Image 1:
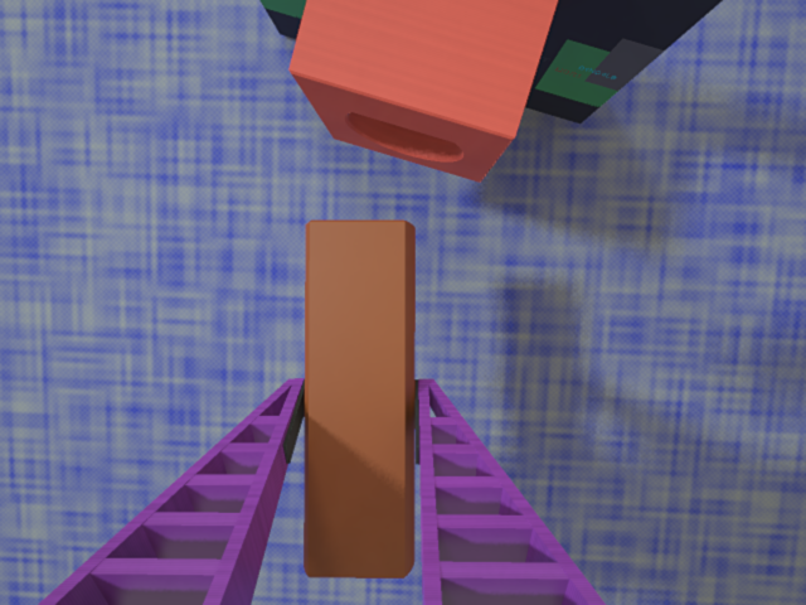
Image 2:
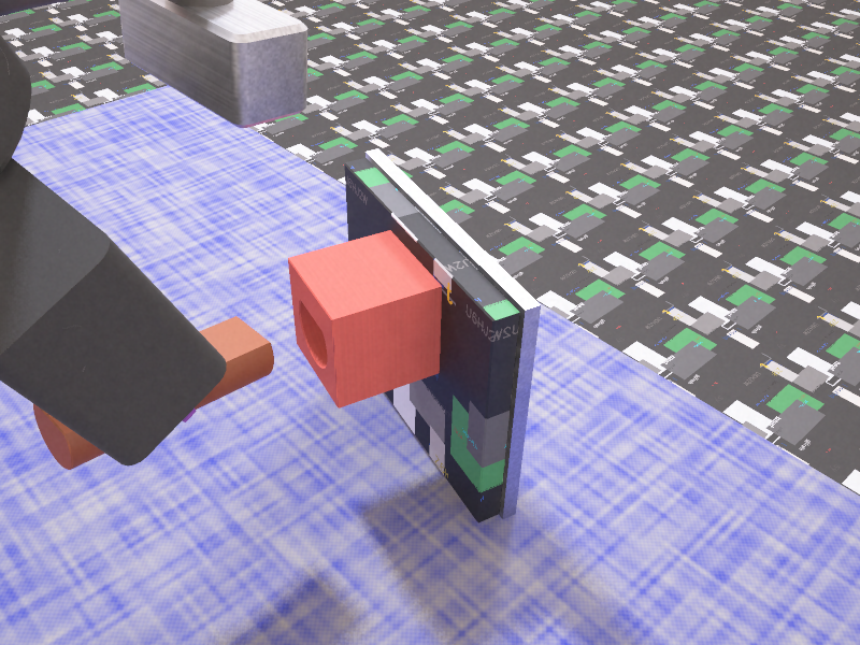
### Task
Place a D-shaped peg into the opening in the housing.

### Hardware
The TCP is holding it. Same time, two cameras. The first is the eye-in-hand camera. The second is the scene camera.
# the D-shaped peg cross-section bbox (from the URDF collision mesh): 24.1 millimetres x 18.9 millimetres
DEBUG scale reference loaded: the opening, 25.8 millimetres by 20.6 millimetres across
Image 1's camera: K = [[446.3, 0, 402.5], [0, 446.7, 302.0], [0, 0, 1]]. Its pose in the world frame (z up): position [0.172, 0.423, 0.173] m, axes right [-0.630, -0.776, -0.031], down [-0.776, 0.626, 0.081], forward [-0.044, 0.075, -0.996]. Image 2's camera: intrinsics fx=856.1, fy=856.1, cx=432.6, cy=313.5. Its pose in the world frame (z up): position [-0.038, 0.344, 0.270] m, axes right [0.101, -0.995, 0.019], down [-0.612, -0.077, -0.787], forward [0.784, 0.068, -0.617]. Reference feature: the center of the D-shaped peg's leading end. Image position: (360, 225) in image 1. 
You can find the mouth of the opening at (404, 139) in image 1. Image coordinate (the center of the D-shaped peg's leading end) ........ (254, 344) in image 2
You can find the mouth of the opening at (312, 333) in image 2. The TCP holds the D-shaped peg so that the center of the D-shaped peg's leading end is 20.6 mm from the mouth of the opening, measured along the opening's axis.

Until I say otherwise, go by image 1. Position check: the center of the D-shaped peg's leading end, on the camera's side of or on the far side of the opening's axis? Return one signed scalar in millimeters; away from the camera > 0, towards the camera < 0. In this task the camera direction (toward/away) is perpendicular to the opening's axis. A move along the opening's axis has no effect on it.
+1
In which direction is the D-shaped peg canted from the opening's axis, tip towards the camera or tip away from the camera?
away
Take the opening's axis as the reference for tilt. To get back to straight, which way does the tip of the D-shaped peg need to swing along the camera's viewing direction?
Toward the camera
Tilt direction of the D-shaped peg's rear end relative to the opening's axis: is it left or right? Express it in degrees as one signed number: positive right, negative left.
+16
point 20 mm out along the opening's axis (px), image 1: (378, 228)
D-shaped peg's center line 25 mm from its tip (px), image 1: (360, 339)
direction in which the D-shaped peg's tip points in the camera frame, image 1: [0.00, -1.00, 0.02]
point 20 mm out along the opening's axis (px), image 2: (259, 349)
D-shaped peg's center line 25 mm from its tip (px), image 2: (192, 371)
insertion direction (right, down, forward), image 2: [0.88, -0.28, 0.39]
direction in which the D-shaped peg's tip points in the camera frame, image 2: [0.70, -0.35, 0.63]
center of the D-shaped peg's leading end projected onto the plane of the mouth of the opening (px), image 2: (308, 327)
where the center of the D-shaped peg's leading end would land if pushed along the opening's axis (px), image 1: (387, 134)
